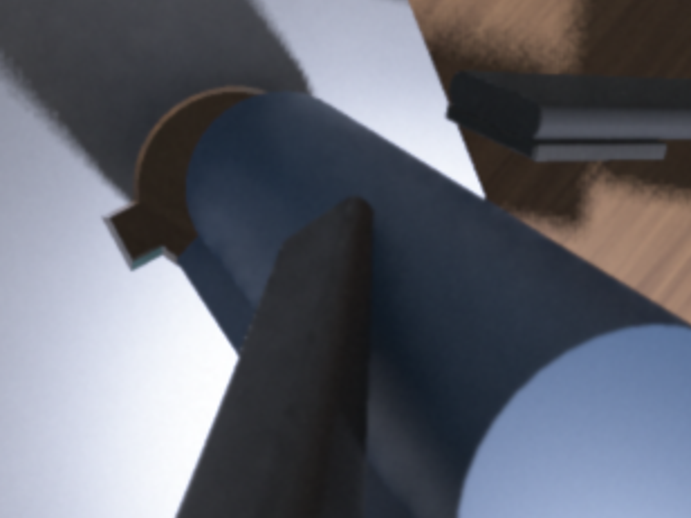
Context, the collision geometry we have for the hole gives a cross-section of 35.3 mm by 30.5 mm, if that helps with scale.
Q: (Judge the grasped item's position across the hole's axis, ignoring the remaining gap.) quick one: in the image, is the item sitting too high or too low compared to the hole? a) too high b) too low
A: a

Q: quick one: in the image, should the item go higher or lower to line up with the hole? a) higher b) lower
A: b

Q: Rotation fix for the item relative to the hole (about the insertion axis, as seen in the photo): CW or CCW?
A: CW

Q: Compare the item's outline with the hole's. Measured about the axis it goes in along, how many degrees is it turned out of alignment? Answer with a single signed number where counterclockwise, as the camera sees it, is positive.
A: +20.3 degrees
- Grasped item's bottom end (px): (279, 184)
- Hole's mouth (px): (233, 184)
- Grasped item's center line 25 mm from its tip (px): (328, 228)
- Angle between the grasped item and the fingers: 29.0 degrees
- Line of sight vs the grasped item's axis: 21.2 degrees
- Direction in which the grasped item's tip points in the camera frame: [-0.37, -0.26, 0.89]
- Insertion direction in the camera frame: [-0.37, -0.26, 0.89]
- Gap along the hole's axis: 10 mm
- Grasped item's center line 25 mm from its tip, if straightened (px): (328, 228)
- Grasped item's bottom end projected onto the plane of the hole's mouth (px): (263, 169)
